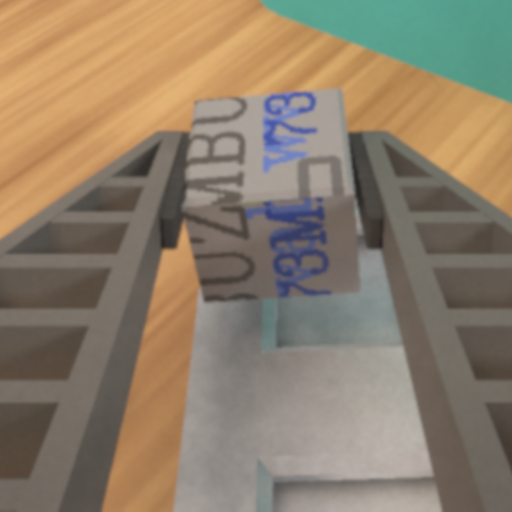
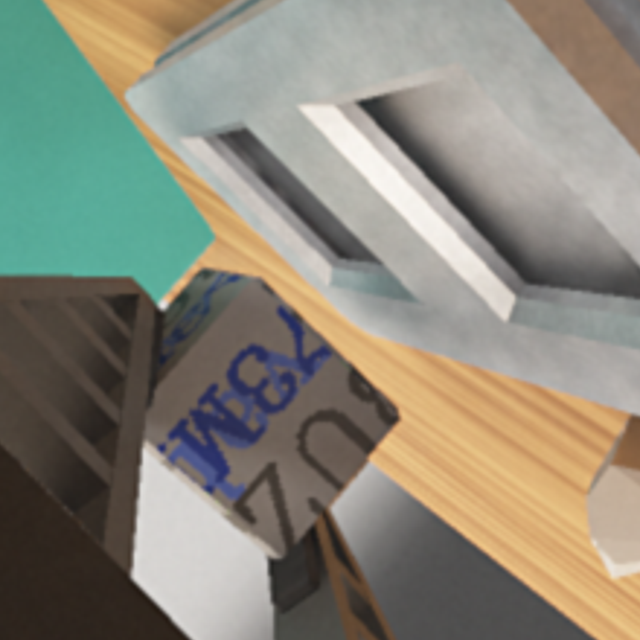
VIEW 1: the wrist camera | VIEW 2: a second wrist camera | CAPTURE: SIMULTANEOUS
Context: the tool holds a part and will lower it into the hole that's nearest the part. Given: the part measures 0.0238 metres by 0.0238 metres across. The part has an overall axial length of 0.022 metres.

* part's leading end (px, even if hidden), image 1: (281, 242)
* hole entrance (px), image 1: (347, 276)
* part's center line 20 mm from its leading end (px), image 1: (268, 150)
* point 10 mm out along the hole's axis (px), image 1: (344, 235)
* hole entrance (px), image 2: (291, 214)
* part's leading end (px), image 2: (298, 333)
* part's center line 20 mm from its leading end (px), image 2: (189, 458)
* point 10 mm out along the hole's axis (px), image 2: (236, 276)
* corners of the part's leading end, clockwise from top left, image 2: (211, 267), (261, 277), (397, 407), (328, 378)
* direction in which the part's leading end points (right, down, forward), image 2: [0.66, -0.75, 0.09]
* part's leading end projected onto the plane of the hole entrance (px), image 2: (351, 272)
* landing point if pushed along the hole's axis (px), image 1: (287, 282)

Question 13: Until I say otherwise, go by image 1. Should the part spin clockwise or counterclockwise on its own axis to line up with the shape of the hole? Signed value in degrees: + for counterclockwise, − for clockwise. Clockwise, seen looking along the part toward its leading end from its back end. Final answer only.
-1.1

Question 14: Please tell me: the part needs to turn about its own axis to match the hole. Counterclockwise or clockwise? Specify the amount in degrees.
clockwise, 1.1°

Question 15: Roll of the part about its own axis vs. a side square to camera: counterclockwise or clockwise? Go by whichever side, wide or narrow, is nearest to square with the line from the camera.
clockwise

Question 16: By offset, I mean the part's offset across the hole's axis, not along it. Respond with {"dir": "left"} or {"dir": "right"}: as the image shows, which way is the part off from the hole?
{"dir": "left"}

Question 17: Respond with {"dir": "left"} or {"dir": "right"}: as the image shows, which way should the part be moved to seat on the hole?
{"dir": "right"}

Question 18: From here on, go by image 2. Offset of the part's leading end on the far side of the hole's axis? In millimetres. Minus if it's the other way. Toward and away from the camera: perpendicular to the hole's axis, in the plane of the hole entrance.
2.6

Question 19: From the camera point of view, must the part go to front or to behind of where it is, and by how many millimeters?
To front, 2.6 mm
